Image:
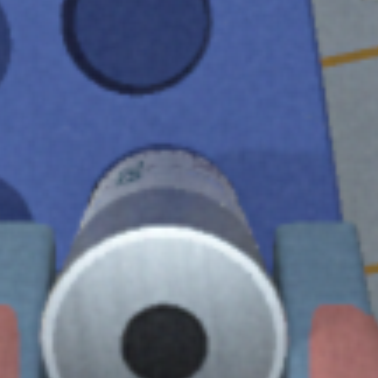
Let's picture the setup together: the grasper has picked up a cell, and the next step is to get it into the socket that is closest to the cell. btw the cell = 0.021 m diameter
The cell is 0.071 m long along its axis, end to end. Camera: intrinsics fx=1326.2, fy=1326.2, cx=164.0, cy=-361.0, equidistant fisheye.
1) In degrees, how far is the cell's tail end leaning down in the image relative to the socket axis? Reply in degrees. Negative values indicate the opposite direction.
0.0
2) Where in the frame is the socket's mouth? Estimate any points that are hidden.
(163, 217)
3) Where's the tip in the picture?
(164, 223)
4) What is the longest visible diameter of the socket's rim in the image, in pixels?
153 px
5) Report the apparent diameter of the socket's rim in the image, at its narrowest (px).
146 px
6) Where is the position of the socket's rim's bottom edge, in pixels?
(163, 290)
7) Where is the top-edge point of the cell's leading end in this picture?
(164, 149)
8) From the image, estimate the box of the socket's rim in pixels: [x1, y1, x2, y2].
[86, 143, 240, 290]
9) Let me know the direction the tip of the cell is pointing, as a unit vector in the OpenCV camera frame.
[0.00, 0.29, 0.96]
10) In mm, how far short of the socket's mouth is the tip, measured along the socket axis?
Unclear when looking along the axis: about 1 to 21 mm. A look from the side would help.
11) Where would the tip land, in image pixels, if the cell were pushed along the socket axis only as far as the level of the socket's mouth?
(164, 218)
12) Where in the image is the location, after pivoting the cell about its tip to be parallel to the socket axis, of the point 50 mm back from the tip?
(164, 297)
